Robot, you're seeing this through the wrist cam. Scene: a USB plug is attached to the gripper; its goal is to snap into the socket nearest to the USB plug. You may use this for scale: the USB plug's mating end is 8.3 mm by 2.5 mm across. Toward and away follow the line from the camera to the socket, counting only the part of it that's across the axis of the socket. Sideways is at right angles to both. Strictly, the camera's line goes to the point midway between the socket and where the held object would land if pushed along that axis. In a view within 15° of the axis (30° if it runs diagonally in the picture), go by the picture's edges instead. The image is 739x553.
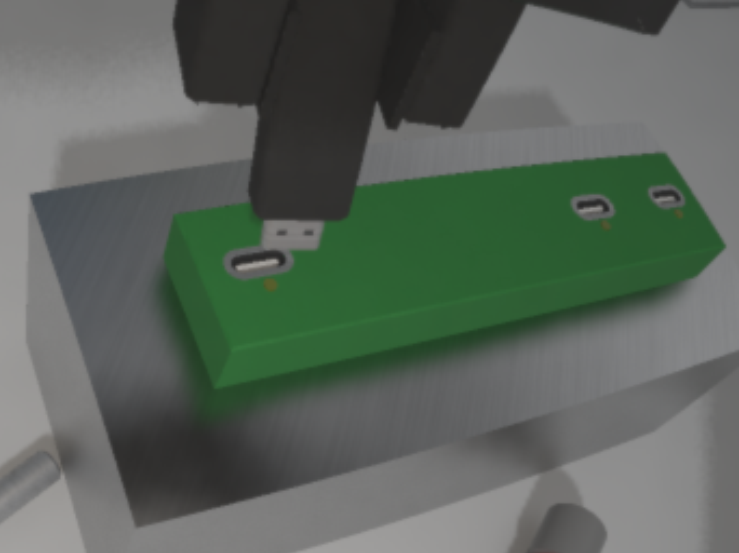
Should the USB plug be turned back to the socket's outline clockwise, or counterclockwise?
counterclockwise

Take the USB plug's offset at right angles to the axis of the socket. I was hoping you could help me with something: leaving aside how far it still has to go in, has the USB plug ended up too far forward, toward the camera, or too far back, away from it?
forward

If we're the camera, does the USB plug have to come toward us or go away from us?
away from us

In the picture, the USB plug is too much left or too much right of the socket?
Too much right

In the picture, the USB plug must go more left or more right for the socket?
More left

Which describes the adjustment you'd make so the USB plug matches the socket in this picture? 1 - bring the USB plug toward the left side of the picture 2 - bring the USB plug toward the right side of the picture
1

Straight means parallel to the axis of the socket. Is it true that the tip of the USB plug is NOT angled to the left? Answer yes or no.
yes

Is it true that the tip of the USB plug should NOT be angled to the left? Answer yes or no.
no

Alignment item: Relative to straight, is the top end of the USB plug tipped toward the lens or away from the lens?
The top end is tipped 7° away from the lens.

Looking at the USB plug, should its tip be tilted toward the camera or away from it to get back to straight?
away
